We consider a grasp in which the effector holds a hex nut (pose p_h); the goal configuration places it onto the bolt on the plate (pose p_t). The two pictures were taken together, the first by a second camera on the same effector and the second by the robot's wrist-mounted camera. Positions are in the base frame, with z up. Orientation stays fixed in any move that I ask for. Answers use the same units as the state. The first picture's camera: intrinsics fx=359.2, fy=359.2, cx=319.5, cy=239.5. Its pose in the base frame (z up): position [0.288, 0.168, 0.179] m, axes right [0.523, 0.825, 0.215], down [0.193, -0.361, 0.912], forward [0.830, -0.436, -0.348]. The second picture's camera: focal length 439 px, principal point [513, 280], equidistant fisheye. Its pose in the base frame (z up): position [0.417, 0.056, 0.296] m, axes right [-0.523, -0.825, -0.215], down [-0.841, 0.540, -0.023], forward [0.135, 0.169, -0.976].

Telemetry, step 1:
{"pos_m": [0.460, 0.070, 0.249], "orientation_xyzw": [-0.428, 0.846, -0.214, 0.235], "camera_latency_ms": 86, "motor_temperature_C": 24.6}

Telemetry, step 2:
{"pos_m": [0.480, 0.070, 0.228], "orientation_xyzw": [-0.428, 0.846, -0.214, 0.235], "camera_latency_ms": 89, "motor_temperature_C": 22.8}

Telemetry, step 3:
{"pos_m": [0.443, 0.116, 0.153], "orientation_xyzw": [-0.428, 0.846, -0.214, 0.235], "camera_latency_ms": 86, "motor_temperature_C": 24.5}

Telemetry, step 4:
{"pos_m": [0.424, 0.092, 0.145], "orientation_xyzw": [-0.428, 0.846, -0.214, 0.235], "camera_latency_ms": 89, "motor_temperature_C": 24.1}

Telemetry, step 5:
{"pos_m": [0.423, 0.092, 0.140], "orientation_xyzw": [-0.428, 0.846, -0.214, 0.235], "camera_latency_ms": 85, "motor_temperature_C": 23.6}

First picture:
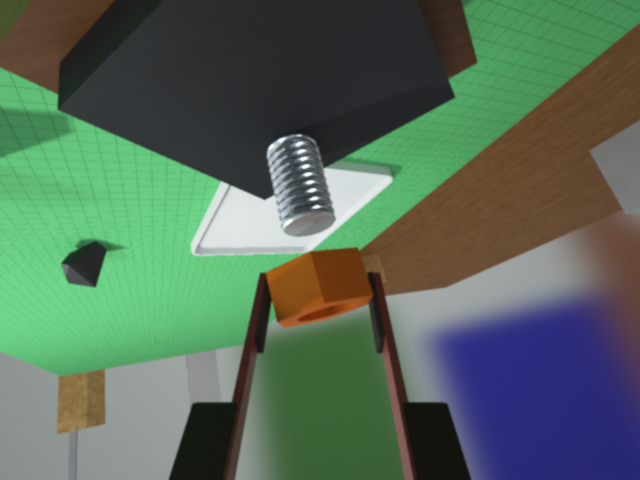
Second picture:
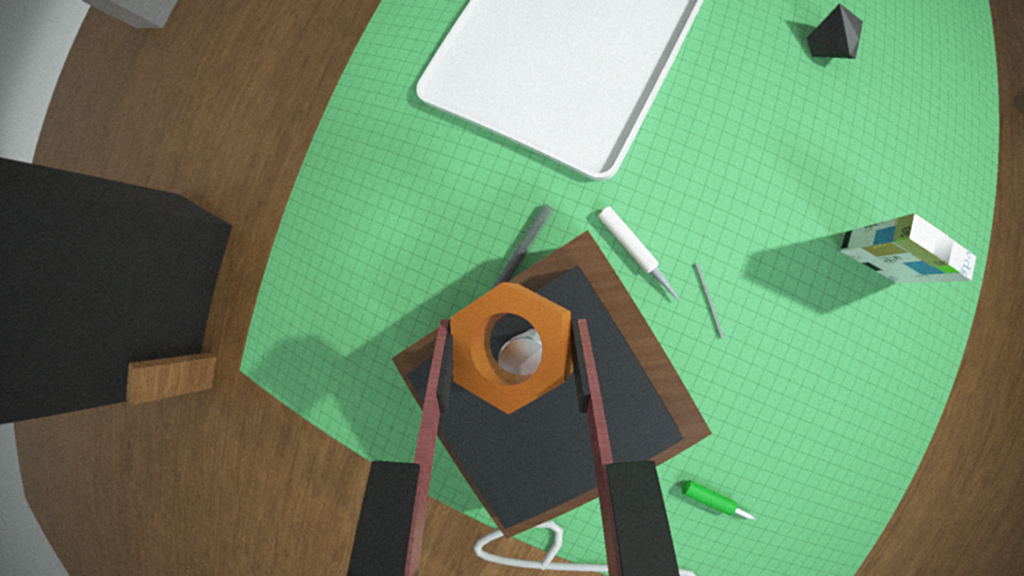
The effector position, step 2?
[0.480, 0.070, 0.228]
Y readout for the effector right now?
0.092 m
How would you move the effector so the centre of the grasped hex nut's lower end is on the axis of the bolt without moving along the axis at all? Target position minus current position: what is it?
[-0.008, 0.007, 0.000]
